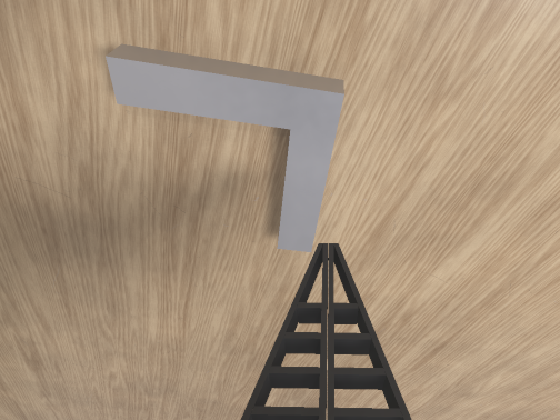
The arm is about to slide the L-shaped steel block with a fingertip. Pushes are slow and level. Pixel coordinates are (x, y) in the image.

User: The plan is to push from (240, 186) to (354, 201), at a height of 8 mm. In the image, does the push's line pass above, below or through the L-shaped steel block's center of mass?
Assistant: Below it

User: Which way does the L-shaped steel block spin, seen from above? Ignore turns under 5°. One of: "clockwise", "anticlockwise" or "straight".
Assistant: anticlockwise
